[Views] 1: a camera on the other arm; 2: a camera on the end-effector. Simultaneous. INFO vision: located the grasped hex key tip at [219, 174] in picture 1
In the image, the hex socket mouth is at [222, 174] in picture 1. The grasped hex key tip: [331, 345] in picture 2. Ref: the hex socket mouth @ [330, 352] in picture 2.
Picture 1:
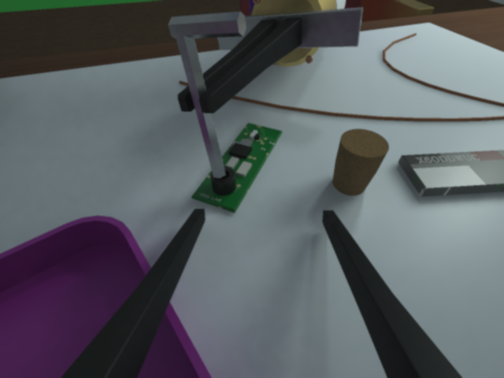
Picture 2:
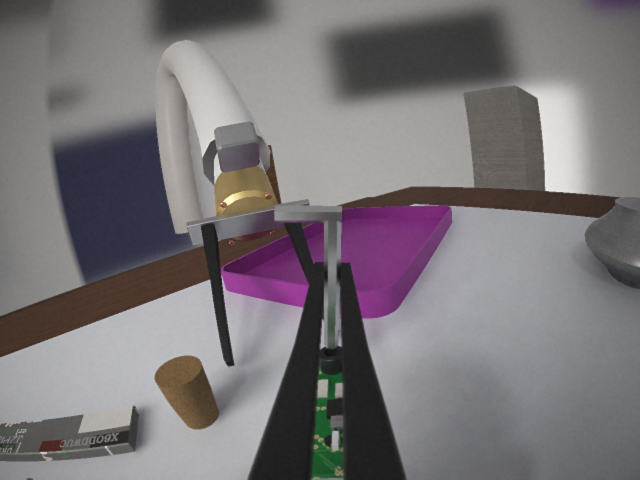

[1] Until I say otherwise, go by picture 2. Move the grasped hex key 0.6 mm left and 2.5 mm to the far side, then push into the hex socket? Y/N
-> No. That move goes the wrong way. Tilt the grasped hex key's top 9° left and 4° to the far side, pivoting on its lower end. Move the grasped hex key 0.6 mm left and 2.5 mm to the near side. Then slide it straight in.
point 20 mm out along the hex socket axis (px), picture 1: [219, 141]
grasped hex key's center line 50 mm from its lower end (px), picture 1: [191, 64]
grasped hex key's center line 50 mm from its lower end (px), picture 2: [332, 243]
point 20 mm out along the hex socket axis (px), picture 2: [324, 315]
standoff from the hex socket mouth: 2.0 mm
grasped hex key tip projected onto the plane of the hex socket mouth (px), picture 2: [331, 348]
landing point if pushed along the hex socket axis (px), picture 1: [219, 177]
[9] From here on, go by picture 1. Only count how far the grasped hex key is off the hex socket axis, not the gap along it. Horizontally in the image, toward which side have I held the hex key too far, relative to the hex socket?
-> The left.
